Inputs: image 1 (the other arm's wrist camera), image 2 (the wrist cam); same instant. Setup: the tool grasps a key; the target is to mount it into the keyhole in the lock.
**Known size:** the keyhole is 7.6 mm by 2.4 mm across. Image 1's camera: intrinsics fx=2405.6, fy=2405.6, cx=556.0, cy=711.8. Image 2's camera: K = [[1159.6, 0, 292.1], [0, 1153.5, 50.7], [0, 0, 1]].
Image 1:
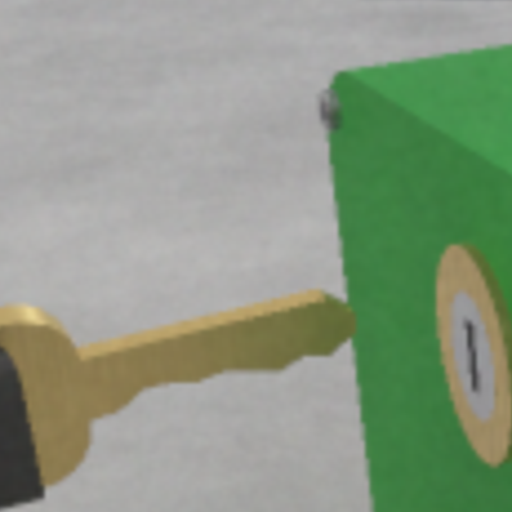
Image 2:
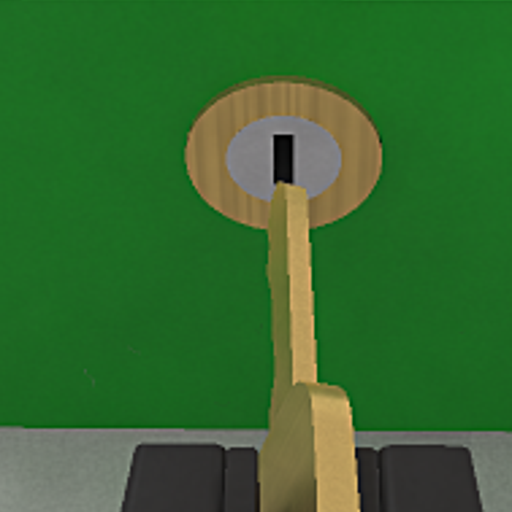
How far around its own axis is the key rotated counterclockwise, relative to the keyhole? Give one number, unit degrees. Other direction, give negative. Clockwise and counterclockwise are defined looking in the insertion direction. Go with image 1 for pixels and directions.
-17

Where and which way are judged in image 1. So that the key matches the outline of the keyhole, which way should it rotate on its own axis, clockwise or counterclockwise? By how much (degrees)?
Counterclockwise, 17°

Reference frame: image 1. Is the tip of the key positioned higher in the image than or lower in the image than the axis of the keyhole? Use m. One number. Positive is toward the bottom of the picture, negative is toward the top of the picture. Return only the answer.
-0.0060

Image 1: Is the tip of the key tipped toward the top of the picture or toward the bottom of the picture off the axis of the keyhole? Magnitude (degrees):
Up, 3°

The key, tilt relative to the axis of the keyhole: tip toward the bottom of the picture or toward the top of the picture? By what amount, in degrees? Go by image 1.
Up, 3°

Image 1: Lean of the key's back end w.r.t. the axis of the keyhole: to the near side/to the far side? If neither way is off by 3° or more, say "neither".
neither

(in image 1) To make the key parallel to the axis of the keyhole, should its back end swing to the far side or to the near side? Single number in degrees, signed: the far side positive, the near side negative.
1

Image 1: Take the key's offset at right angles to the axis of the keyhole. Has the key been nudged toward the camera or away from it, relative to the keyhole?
Toward it

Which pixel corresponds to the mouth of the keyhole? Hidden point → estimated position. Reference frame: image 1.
(472, 356)

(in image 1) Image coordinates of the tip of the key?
(351, 318)

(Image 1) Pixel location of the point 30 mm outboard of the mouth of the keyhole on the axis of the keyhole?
(187, 412)

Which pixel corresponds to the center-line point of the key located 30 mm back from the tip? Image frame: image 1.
(59, 391)

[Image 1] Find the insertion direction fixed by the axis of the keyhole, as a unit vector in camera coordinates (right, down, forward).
[0.93, -0.23, 0.28]

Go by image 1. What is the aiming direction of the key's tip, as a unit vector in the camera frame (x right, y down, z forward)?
[0.91, -0.28, 0.30]

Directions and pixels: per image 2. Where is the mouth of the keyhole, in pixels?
(283, 160)

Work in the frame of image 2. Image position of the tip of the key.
(284, 190)

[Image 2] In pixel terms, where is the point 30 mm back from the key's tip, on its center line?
(293, 445)

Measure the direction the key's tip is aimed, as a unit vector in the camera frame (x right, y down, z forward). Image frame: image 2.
[-0.03, -0.62, 0.79]

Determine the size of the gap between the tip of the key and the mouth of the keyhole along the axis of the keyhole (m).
0.0123 m

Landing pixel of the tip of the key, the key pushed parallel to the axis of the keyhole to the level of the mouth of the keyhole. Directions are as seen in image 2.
(286, 116)

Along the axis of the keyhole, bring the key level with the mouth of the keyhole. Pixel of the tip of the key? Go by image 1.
(468, 296)
